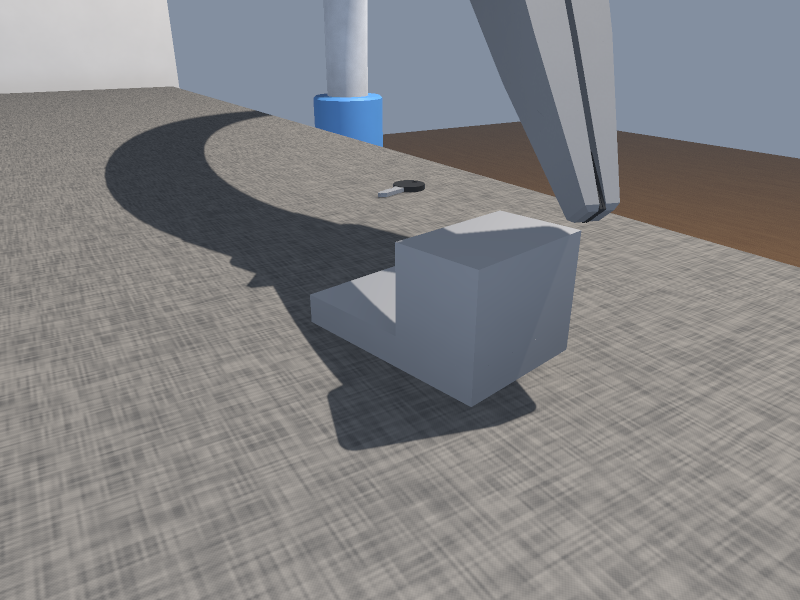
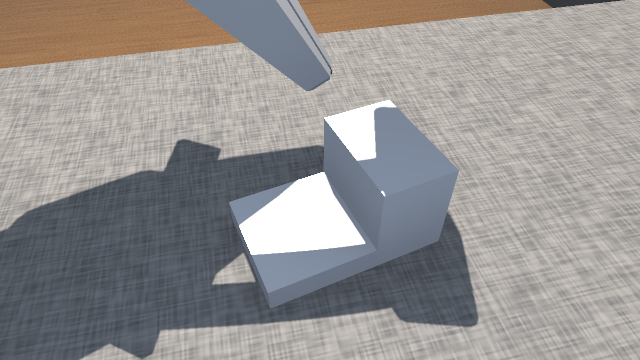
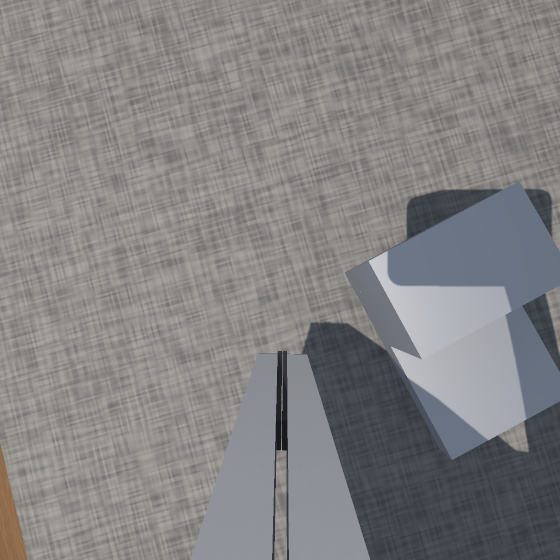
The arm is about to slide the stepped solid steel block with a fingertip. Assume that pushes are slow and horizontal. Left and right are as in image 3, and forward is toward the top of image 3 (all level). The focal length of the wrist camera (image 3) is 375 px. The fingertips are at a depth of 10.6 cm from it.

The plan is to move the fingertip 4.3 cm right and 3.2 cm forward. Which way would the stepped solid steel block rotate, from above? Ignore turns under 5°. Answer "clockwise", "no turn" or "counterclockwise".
clockwise

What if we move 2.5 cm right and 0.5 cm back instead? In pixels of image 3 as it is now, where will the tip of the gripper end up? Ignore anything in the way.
(370, 382)

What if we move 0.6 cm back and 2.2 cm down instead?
(282, 374)

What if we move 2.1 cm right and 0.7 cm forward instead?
(356, 341)
